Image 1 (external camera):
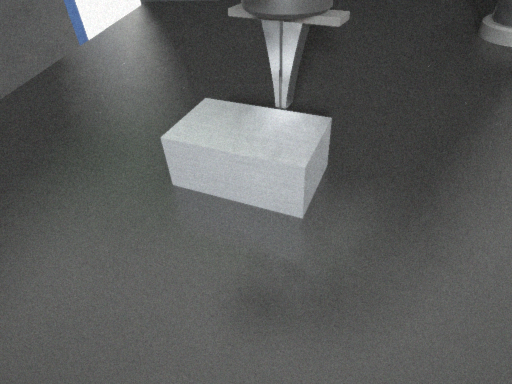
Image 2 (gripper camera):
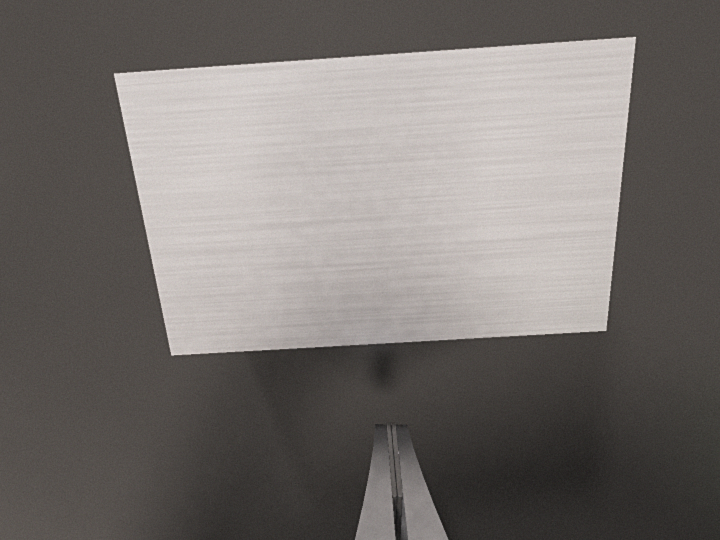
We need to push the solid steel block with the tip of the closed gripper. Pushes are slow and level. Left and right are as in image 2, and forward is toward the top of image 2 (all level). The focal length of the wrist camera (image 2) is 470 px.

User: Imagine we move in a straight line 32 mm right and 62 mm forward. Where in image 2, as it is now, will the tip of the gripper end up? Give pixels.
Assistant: (515, 249)

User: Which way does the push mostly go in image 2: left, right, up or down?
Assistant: up

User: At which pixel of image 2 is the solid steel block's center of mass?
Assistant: (376, 197)

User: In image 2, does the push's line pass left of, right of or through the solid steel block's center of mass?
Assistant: Right of it

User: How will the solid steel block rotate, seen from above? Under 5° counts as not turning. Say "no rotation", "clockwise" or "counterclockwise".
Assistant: counterclockwise
